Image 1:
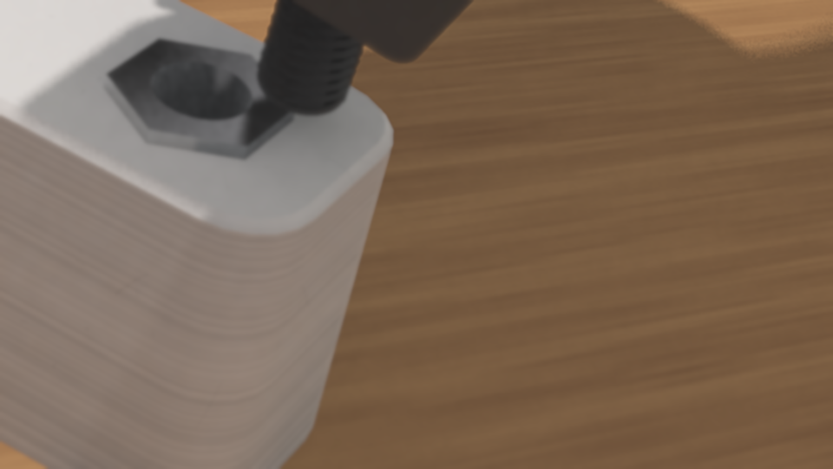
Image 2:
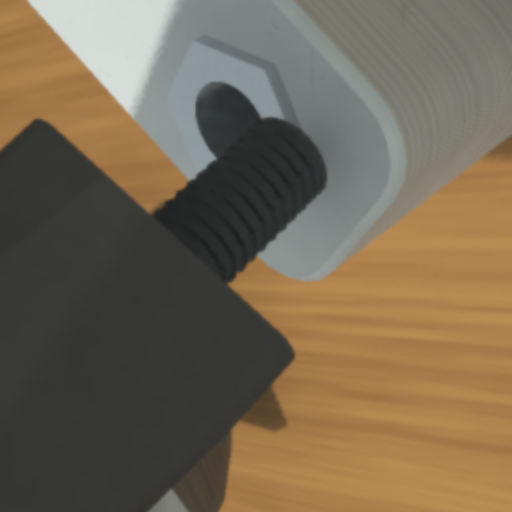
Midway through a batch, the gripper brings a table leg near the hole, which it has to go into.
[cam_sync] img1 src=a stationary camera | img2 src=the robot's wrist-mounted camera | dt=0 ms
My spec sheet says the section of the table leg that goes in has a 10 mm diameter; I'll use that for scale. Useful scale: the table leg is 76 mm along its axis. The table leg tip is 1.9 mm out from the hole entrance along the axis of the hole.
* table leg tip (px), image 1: x=301, y=84
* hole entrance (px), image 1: x=202, y=90
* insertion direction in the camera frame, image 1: [-0.23, 0.78, 0.59]
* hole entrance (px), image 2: x=230, y=128
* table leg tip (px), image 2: x=291, y=155
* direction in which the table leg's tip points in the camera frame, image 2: [0.59, -0.65, 0.48]
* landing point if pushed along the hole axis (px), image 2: x=302, y=148
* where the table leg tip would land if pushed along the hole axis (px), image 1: x=297, y=99

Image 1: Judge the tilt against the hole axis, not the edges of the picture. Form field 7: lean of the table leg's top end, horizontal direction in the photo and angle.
Right, 3°

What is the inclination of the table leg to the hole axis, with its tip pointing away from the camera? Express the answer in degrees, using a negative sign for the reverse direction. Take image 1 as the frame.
11

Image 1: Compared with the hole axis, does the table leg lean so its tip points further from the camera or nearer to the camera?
further

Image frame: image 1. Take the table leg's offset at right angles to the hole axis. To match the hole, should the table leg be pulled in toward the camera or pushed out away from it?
Pulled in

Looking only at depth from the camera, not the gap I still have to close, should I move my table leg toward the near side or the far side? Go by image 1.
Toward the near side.

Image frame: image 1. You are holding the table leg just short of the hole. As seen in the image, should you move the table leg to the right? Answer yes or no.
No

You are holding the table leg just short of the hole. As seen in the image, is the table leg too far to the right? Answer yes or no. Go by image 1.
Yes
